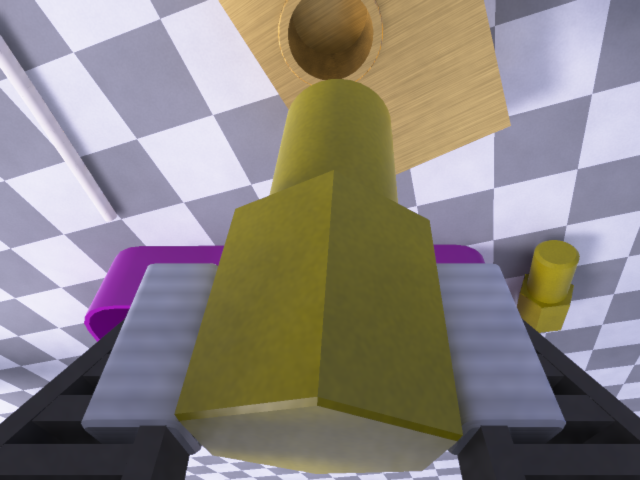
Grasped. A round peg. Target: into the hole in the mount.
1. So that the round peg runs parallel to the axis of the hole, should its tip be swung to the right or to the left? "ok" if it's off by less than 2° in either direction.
Left
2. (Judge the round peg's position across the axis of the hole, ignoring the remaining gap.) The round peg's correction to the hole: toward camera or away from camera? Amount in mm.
Toward camera, 0.7 mm.
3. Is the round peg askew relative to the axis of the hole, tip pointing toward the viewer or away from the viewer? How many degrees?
Toward, 5°
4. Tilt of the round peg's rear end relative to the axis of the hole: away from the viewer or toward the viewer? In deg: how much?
Away, 5°
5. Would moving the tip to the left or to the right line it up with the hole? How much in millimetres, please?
Left, 1.0 mm
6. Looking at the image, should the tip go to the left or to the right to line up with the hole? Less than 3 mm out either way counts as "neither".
neither
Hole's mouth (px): (330, 37)
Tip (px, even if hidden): (338, 124)
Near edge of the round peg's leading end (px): (336, 83)
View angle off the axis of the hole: 17°
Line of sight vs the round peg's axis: 33°
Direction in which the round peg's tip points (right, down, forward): [0.06, -0.77, 0.63]
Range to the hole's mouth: 13.3 cm
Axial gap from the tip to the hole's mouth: 52.7 mm
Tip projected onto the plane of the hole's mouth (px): (333, 39)
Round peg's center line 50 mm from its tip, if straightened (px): (350, 333)
